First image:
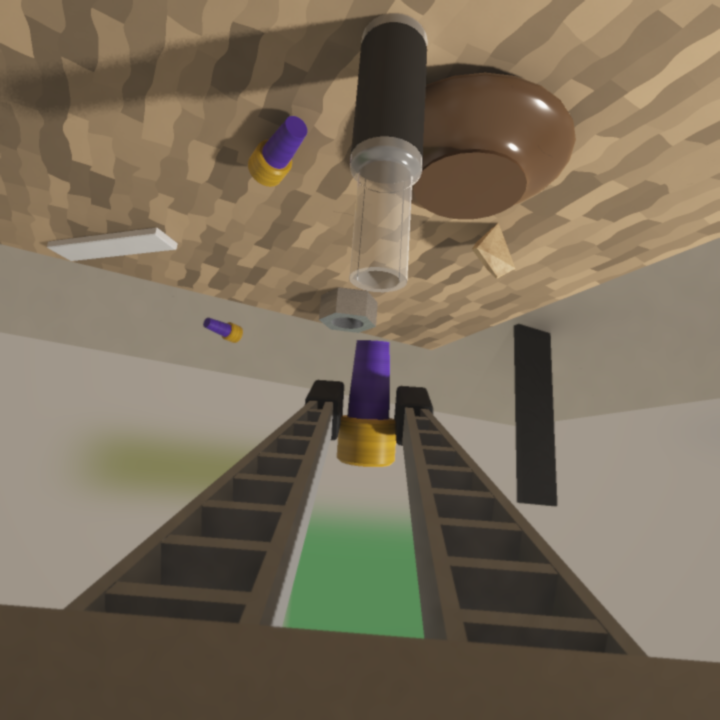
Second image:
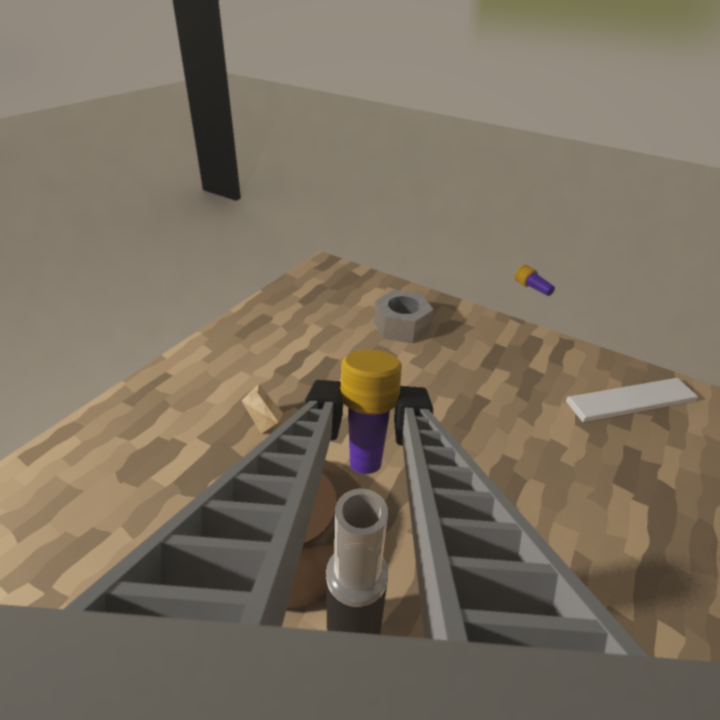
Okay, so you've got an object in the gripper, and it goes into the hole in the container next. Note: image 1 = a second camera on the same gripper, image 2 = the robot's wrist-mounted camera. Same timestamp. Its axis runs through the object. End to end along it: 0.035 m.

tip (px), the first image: [373, 341]
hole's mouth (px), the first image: [378, 280]
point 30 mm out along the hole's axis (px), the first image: [371, 378]
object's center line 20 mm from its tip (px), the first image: [368, 409]
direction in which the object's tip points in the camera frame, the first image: [0.06, -1.00, 0.04]
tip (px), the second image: [365, 464]
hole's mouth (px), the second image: [361, 510]
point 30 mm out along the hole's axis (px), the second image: [365, 449]
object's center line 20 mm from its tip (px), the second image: [369, 407]
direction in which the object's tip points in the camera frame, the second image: [-0.05, 0.91, 0.40]
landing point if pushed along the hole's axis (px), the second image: [363, 498]
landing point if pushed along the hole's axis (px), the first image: [376, 287]
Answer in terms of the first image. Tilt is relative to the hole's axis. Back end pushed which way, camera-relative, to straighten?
Toward the camera.
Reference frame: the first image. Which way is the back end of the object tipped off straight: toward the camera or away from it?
The back end is tipped away from the camera.
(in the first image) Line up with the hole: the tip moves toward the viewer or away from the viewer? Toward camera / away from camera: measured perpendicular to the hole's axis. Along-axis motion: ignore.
toward
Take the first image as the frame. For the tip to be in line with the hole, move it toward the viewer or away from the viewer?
toward
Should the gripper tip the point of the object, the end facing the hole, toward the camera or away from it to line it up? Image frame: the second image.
Away from it
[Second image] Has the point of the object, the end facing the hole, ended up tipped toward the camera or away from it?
Toward the camera
